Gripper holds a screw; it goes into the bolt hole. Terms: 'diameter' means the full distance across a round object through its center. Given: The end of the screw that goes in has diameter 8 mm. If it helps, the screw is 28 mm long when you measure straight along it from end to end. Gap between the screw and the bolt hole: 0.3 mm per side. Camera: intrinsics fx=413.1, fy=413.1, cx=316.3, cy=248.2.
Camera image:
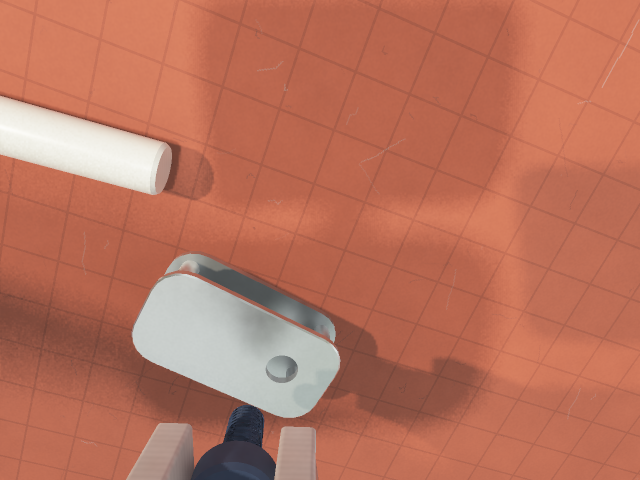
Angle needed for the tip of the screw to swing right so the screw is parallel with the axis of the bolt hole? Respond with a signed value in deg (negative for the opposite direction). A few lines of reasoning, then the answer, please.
Tip at (246, 420)
10 mm back along its center line: (242, 445)
If it were straight, that would be at (241, 455)
The difference has a component of 0.1 px right
At about 4.97 px/mm, that's 0.1 / 4.97 = 0.0 mm
Its back end leans asin(0.0 / 10) = 0° that way
Answer: 0
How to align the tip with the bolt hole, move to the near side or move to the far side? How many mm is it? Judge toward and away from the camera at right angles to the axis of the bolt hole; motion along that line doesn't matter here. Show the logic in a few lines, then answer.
Tip at (246, 420), bolt hole at (281, 369)
Gap along the axis ≈ 17.4 mm
Pushed straight in, it lands at (254, 373)
Its miss has a component of 6.2 px to the far side
Scale that way ≈ 3.2 px/mm
Offset = 6.2 / 3.2 = 1.9 mm
Answer: Near side, 1.9 mm
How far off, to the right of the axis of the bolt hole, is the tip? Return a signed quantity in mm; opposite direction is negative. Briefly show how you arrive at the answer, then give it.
Tip at (246, 420), bolt hole at (281, 369)
Gap along the axis ≈ 17.4 mm
Pushed straight in, it lands at (254, 373)
Its miss has a component of 27.1 px left
Scale that way ≈ 3.78 px/mm
Offset = 27.1 / 3.78 = 7.2 mm
Answer: -7.2
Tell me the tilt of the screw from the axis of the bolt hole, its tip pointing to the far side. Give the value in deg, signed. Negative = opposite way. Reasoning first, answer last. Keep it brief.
If it were straight, the screw would be seen about 42° from end-on
It's seen about 28° from end-on
Its back end leans 42 - 28 = 14° to the near side, so its tip points to the far side
Answer: 14
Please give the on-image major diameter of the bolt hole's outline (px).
32 px
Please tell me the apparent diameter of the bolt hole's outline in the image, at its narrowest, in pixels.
27 px
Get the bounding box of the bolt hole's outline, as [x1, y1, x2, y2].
[265, 355, 297, 383]
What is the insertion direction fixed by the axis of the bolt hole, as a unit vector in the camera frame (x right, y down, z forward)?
[-0.05, -0.33, 0.94]
